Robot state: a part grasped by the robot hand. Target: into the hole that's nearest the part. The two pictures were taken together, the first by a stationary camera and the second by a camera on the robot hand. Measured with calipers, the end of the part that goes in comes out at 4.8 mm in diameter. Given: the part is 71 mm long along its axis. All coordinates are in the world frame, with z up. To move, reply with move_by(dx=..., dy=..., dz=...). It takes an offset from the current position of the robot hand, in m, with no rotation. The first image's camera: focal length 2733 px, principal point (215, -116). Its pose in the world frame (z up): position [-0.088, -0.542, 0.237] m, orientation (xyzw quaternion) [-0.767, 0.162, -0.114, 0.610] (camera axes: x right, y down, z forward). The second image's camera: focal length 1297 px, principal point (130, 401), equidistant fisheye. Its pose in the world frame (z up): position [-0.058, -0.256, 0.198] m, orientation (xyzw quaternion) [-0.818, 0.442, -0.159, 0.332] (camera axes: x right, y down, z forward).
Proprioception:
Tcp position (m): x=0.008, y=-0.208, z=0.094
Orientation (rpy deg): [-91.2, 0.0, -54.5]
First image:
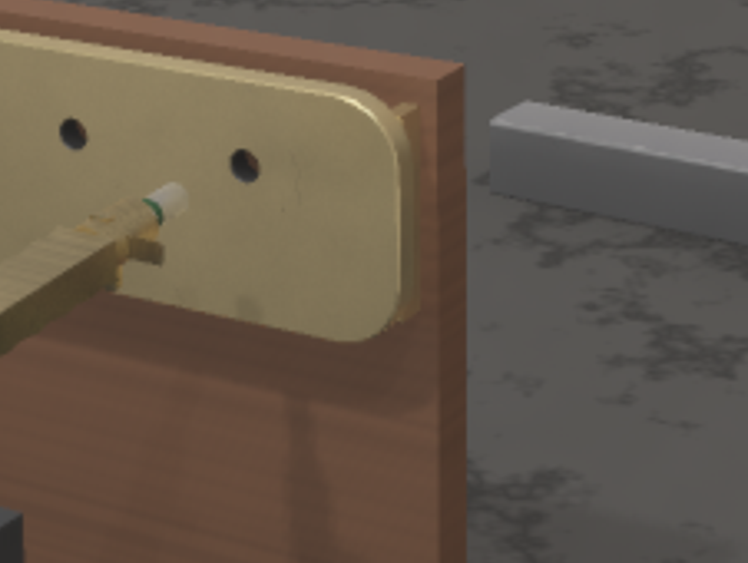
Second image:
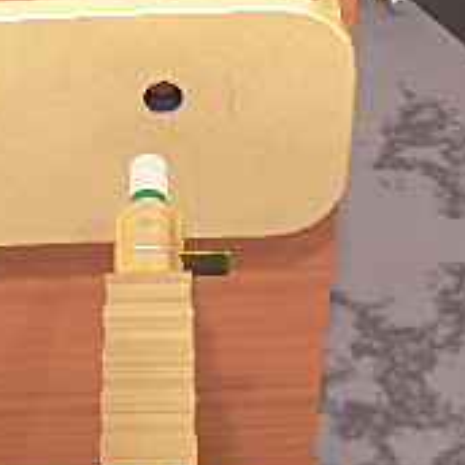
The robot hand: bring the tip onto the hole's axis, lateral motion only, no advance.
move_by(dx=0.001, dy=-0.002, dz=0.001)
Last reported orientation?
[-91.2, 0.0, -54.5]
